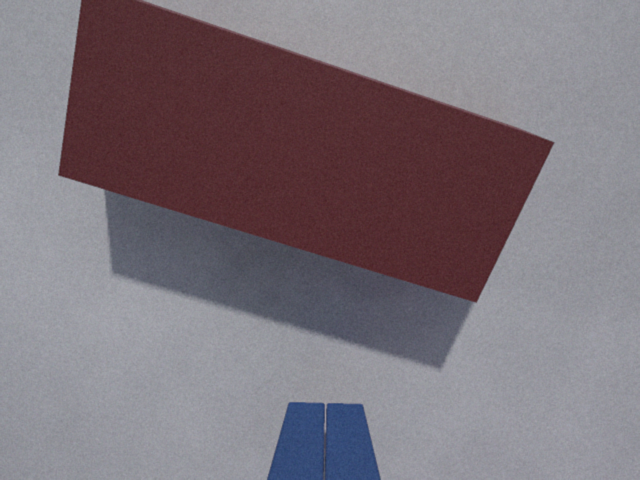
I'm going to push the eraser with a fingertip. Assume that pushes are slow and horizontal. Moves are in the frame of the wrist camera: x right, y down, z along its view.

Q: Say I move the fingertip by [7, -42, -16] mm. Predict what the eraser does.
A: It slides, and turns counterclockwise by about 30° (seen from above).

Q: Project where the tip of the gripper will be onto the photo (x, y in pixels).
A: [374, 172]

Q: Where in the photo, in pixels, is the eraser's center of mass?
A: [303, 150]

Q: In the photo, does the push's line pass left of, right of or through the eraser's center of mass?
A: Right of it

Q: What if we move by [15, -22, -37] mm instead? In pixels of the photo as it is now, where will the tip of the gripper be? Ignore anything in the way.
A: [486, 352]
